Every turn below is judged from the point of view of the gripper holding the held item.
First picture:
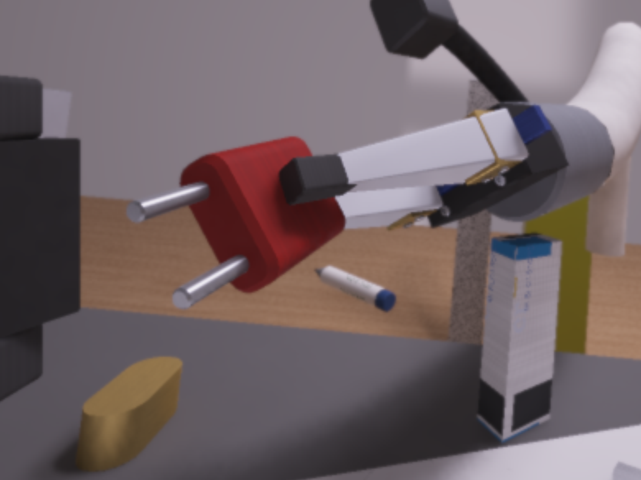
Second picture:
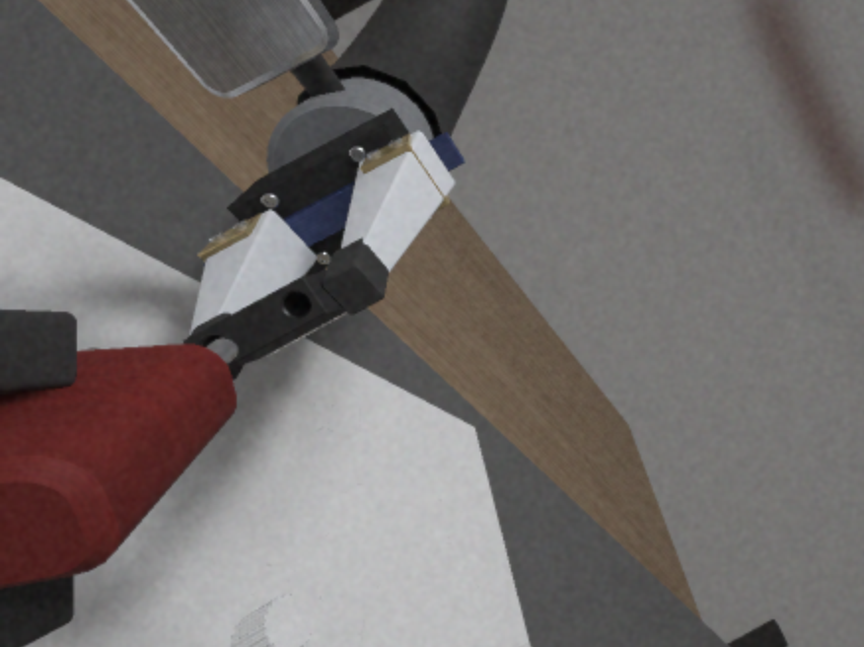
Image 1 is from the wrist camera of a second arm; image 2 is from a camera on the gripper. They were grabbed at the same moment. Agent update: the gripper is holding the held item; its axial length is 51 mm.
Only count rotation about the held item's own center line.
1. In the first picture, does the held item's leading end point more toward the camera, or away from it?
toward
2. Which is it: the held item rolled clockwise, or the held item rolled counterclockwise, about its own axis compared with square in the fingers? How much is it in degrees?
counterclockwise, 5°
